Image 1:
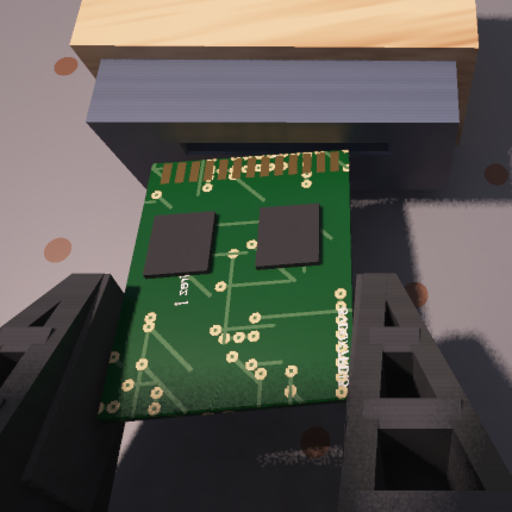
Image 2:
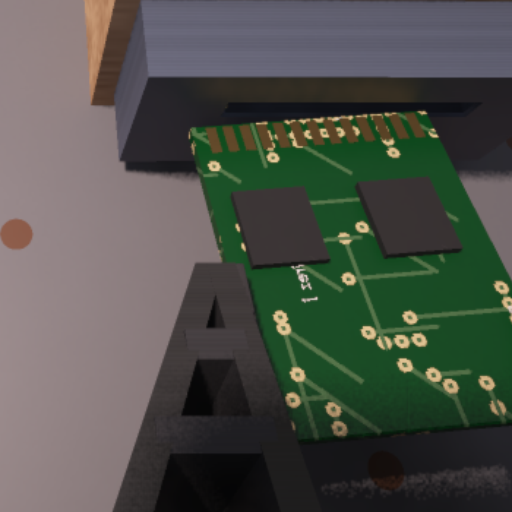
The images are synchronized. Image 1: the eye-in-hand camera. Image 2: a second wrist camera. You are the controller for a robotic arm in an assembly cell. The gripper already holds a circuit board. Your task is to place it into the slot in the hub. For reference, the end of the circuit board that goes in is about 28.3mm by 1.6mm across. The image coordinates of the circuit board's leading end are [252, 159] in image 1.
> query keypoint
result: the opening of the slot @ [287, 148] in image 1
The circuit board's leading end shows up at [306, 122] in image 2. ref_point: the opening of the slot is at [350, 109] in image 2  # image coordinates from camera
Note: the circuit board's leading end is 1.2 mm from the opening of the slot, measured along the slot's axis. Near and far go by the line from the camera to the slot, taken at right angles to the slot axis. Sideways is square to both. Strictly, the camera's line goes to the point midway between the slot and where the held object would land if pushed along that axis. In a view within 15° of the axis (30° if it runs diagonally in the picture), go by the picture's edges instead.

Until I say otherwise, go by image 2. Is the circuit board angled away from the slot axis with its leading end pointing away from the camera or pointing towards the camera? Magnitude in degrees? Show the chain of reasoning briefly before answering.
If it were straight, the circuit board would be seen about 65° from end-on
It's seen about 57° from end-on
Its back end leans 65 - 57 = 8° towards the camera, so its leading end points away from the camera
Final answer: 8° away

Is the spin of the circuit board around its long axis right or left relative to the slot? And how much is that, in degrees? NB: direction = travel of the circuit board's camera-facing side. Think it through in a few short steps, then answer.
Across its leading end, its midline runs from [189, 130] to [421, 113]
Matched to the slot, that would run from [189, 128] to [419, 116]
So it's rolled about 2° left
Final answer: 2° left

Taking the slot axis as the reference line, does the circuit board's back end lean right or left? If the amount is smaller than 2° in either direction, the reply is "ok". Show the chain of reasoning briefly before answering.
Leading end at [306, 122]
30 mm back along its center line: [400, 366]
If it were straight, that would be at [358, 381]
The difference has a component of 45.2 px right
At about 10.97 px/mm, that's 45.2 / 10.97 = 4.1 mm
Its back end leans asin(4.1 / 30) = 8° that way, so its leading end points left
Final answer: right
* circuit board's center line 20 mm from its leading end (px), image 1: [240, 281]
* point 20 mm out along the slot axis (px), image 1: [277, 281]
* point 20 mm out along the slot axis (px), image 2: [387, 272]
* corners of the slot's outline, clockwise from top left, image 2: [231, 103], [478, 103], [464, 115], [224, 115]
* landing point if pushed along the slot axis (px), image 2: [304, 113]
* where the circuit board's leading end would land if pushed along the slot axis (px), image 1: [253, 151]

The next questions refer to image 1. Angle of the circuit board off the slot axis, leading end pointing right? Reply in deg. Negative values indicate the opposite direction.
-1

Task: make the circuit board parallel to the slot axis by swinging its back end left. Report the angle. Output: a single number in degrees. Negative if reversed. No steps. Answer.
1

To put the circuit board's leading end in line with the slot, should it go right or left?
right

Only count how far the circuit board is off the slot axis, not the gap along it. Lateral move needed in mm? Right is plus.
4.9 mm
